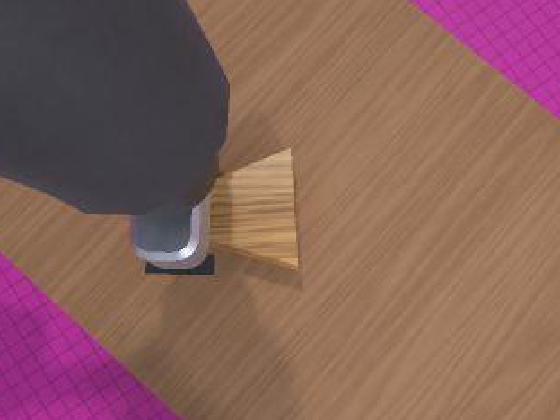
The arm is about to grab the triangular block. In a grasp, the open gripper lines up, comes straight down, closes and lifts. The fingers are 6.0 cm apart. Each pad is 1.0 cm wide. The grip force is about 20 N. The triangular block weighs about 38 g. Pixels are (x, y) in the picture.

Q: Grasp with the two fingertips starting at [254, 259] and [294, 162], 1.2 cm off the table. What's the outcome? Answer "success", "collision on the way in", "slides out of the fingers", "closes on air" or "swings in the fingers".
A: collision on the way in
